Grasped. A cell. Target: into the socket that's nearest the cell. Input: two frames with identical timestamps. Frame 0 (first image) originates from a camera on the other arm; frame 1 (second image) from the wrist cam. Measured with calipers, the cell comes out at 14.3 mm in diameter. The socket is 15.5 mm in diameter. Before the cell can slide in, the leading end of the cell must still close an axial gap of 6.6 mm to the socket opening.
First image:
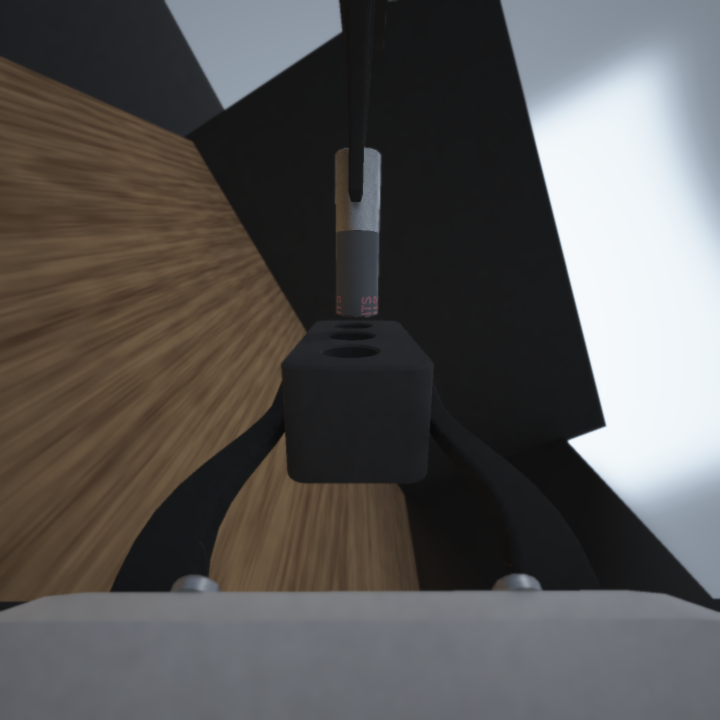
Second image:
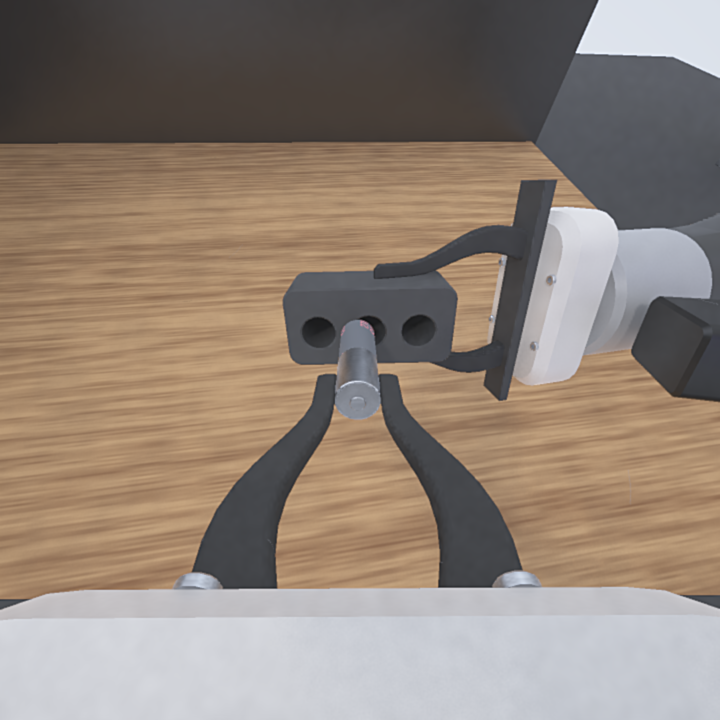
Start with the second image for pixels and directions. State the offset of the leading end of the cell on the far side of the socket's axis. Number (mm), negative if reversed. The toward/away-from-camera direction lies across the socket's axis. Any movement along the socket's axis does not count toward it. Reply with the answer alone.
-2
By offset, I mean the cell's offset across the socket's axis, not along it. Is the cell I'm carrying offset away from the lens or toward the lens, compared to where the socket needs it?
It's offset toward the lens.
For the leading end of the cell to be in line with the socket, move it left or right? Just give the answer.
right
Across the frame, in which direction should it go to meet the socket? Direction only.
right
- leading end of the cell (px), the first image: (357, 314)
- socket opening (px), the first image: (351, 335)
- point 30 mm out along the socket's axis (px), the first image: (351, 242)
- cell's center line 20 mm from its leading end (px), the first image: (357, 254)
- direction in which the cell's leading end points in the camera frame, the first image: [-0.01, 0.97, 0.25]
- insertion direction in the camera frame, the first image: [0.00, 0.97, 0.25]
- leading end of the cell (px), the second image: (357, 335)
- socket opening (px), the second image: (368, 332)
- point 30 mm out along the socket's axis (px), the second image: (370, 364)
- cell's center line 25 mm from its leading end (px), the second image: (357, 362)
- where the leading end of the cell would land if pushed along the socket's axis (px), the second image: (357, 329)
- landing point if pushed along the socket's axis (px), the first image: (357, 332)
